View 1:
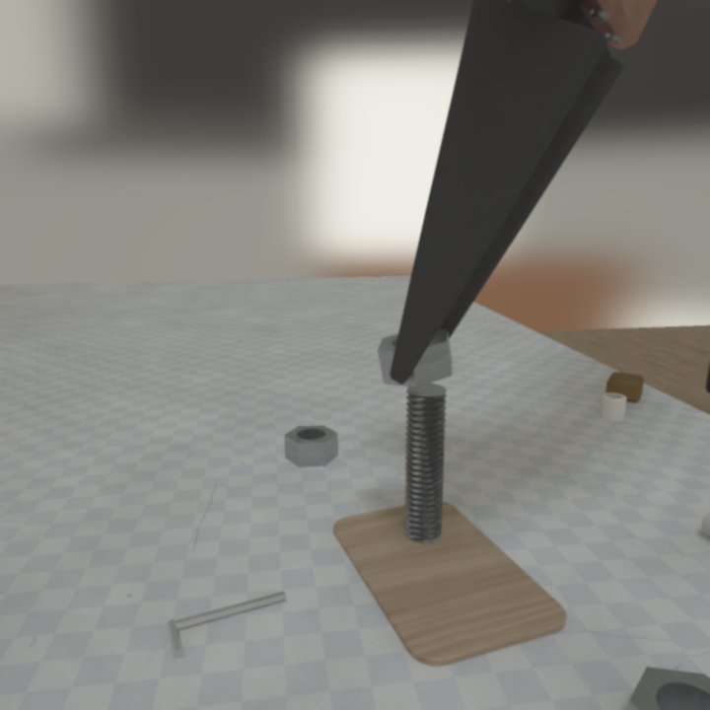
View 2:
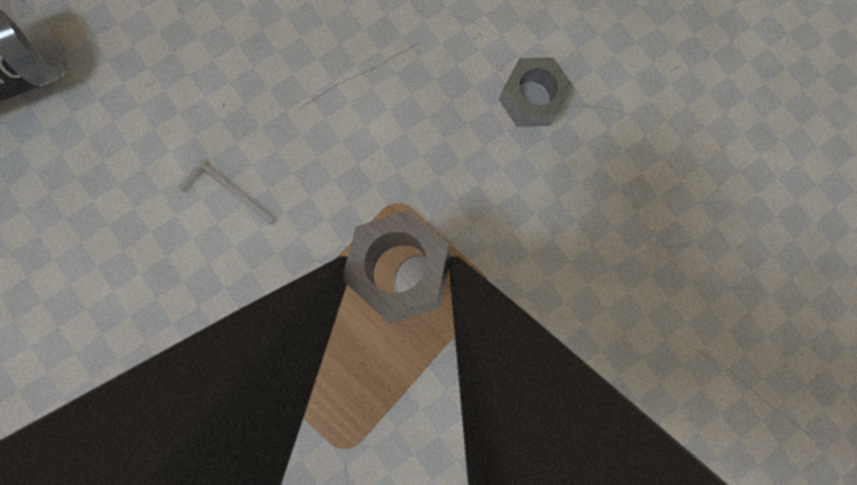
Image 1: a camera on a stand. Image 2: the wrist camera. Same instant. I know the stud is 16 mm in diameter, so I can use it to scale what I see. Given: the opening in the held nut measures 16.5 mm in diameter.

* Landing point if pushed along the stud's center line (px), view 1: [418, 391]
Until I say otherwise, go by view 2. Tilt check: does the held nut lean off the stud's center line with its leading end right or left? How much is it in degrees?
Right, 8°
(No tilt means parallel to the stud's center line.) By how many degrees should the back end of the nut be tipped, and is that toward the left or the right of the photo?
8°, toward the right.
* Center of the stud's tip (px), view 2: [419, 280]
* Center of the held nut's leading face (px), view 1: [418, 373]
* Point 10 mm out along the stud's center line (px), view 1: [427, 363]
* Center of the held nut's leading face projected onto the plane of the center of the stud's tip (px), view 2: [402, 275]
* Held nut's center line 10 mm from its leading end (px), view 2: [397, 265]
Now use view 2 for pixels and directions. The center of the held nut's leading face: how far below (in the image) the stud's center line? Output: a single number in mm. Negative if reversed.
-1.4
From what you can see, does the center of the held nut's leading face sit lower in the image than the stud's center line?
No
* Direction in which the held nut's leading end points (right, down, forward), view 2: [0.09, 0.28, 0.96]
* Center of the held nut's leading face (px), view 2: [402, 273]
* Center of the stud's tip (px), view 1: [426, 388]
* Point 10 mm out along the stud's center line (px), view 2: [421, 277]
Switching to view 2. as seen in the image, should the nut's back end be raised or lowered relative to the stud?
it should be lowered.
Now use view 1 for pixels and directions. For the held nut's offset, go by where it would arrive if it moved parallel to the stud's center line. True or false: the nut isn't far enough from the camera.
True
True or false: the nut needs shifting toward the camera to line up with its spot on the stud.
False
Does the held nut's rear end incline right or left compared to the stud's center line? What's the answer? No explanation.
Left
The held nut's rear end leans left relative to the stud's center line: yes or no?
Yes
